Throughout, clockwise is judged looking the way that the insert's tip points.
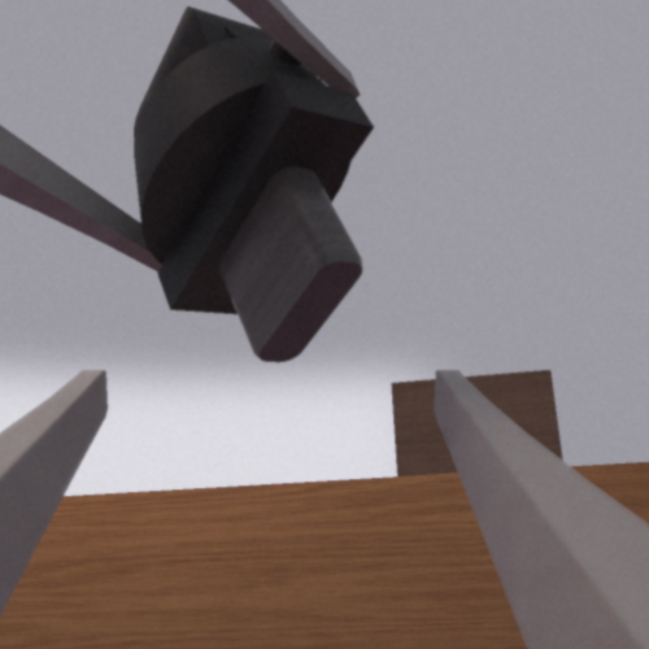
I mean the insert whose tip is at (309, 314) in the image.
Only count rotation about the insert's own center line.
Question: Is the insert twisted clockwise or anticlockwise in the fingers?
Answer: Clockwise
